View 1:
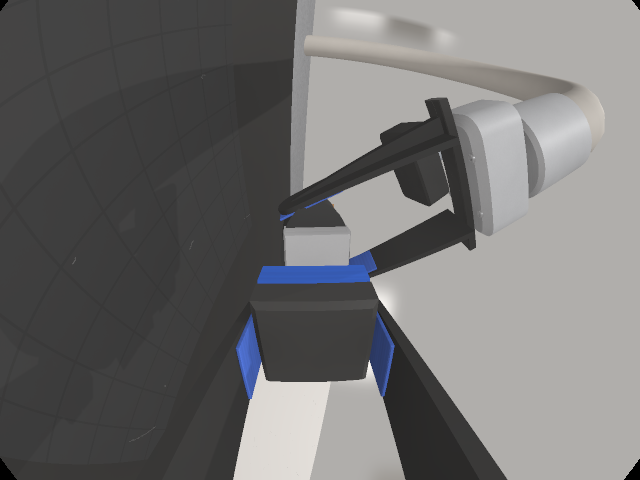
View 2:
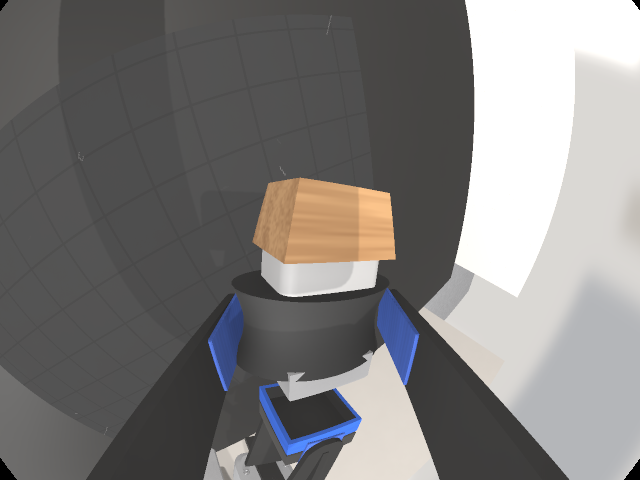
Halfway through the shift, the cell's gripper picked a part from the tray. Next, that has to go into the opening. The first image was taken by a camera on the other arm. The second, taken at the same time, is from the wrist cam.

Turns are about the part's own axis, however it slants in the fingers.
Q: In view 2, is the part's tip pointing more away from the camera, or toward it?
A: Away
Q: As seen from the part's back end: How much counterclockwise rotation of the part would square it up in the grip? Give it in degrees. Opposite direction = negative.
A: -27
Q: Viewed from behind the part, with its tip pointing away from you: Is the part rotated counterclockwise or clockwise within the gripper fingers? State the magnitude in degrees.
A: 27 degrees counterclockwise
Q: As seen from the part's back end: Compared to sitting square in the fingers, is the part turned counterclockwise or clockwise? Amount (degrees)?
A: 27 degrees counterclockwise
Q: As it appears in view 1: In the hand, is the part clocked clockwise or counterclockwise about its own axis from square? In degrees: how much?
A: 27 degrees clockwise
